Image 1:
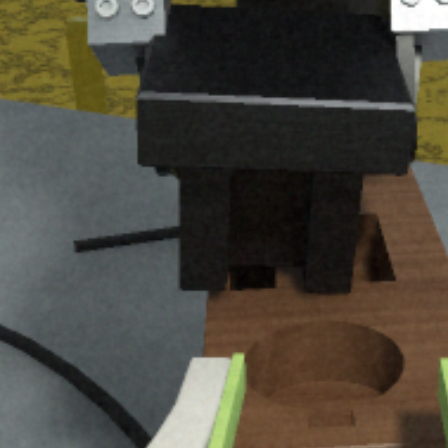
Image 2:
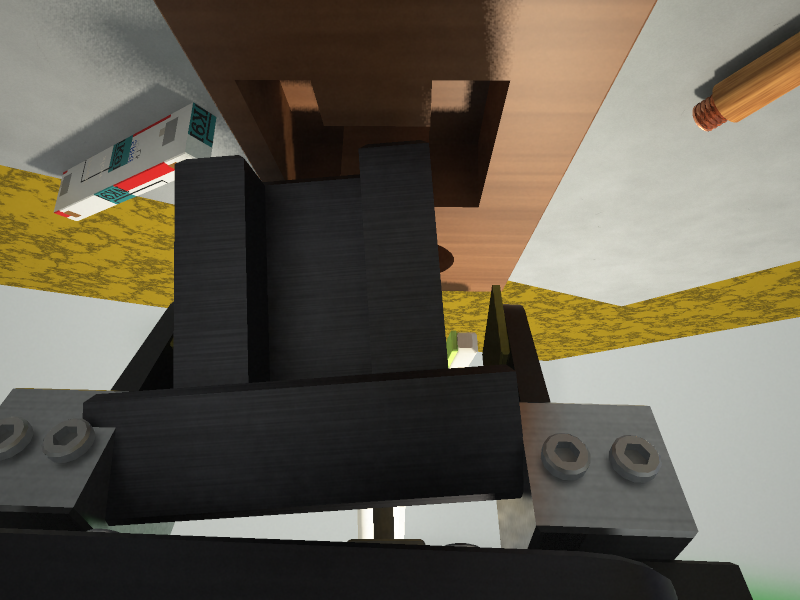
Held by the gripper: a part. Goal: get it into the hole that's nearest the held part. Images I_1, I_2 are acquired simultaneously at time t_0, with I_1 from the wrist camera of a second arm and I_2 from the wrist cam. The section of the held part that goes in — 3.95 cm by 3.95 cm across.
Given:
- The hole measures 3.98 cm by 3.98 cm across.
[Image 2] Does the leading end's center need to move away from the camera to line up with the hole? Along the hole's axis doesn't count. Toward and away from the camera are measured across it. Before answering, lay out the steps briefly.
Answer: Image 2: leading end at (323, 194), hole at (380, 156)
Image 1: leading end at (264, 249), hole at (308, 249)
Let g be the gap along the axis, d the offset away from image 2's camera, and s the offset to the right in image 2
s ≈ -10.1 mm
In image 2 it looks 7.6 mm out along the axis: 0.85 g + 0.53 d + 0.03 s = 7.6
In image 1 it looks 0.4 mm out along the axis: 0.9 g - 0.44 d - 0.05 s = 0.4
Solving: g = 4.0 mm, d = 8.5 mm
Final answer: No
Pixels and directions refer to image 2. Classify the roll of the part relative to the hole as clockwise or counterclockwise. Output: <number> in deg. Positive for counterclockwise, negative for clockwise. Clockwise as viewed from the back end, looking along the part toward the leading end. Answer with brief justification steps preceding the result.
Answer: Across its leading end, its midline runs from (228, 201) to (419, 186)
Matched to the hole, that would run from (228, 201) to (419, 186)
So it's rolled about 0°
Final answer: 0
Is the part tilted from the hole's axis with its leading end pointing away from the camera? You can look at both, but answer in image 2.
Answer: No
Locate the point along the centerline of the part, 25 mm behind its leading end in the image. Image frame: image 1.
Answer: (268, 159)
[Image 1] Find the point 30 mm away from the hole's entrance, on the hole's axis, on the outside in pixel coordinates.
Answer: (304, 138)
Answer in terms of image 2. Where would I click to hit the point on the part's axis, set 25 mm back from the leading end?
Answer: (330, 322)
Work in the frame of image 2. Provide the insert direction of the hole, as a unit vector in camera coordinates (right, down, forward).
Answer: [0.03, -0.96, 0.28]
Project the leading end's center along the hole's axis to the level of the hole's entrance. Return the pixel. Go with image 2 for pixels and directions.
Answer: (325, 175)
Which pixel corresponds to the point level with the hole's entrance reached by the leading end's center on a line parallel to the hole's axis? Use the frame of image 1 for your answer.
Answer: (264, 263)
